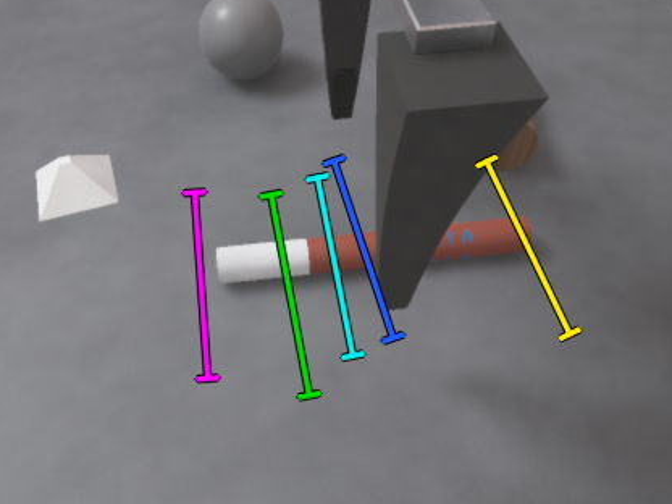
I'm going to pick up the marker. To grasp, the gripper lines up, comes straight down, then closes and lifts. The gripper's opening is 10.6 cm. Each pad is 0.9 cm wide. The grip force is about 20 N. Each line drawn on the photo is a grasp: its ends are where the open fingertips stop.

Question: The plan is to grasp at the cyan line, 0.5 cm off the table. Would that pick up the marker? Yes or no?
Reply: Yes
